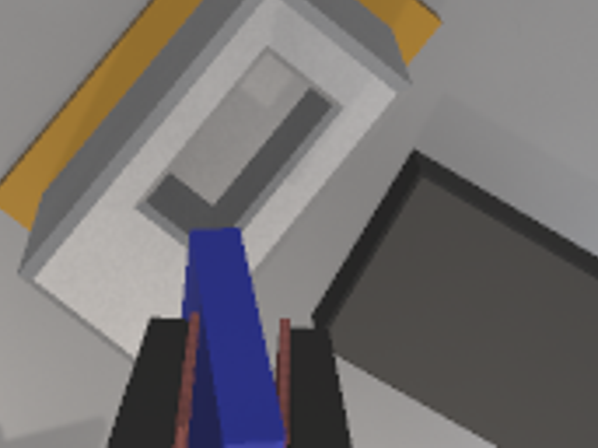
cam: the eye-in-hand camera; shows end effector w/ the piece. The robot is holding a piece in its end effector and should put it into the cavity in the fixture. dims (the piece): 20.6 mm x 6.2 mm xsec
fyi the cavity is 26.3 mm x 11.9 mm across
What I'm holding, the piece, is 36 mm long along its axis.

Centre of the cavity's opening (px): (239, 156)
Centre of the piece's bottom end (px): (206, 305)
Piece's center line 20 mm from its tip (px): (225, 420)
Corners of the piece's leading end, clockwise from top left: (189, 227), (239, 226), (223, 382), (173, 384)
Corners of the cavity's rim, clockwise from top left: (267, 55), (333, 108), (211, 257), (144, 205)
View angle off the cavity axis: 24°
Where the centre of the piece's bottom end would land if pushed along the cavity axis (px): (209, 235)
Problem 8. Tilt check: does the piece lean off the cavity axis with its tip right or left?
Left
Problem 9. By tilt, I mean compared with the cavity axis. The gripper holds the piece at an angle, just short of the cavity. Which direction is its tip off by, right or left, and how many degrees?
Left, 7 degrees
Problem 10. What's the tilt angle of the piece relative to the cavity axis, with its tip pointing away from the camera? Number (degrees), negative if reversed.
-5
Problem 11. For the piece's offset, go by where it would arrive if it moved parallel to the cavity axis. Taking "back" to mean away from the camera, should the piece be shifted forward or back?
forward
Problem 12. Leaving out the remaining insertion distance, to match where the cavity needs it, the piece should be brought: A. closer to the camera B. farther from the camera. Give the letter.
A
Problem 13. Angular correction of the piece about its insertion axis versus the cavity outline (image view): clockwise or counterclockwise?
clockwise
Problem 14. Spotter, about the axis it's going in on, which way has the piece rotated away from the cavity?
Counterclockwise
